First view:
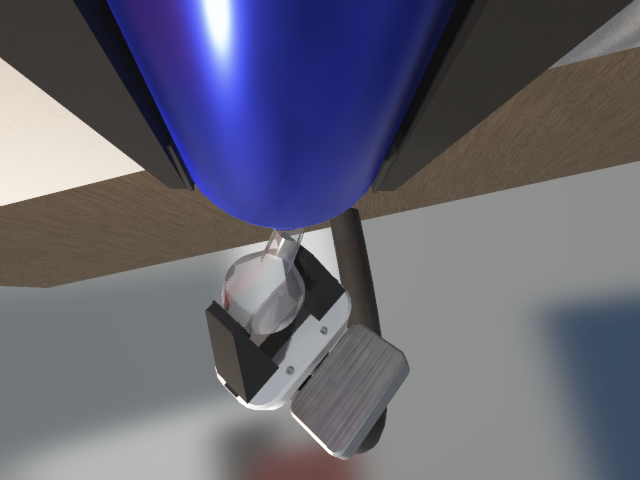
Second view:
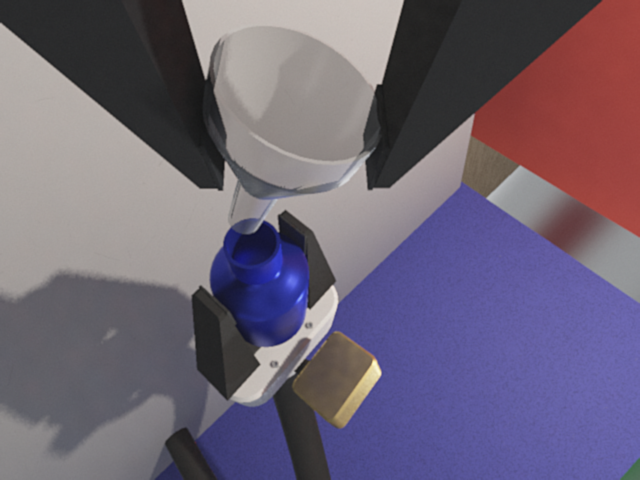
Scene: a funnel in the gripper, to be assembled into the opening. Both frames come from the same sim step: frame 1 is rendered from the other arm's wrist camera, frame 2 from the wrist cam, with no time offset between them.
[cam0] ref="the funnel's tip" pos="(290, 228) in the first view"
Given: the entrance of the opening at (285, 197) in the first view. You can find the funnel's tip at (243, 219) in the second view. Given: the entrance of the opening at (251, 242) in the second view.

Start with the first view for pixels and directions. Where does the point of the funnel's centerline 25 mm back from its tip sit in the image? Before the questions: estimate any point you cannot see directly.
(275, 264)

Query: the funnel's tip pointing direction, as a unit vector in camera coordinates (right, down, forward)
[0.30, -0.56, -0.77]

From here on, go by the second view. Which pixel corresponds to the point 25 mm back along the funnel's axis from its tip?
(264, 175)

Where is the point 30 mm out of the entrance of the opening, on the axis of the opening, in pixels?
(240, 198)

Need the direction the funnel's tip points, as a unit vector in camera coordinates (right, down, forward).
[-0.38, 0.43, 0.82]

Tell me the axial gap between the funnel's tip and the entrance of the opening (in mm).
21.4 mm

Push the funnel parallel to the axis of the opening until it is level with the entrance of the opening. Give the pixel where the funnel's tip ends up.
(251, 248)

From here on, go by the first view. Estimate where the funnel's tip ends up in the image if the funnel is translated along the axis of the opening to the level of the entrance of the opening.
(291, 202)

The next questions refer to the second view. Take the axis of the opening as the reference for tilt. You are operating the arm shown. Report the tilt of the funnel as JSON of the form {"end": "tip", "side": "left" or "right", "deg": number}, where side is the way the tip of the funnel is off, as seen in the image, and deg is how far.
{"end": "tip", "side": "left", "deg": 19}

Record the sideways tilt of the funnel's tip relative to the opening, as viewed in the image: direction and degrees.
Left, 19°

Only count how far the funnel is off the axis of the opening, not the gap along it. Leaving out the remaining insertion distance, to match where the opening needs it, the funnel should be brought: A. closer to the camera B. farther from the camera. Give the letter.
B

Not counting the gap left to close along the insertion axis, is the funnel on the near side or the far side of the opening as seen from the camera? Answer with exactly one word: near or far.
near
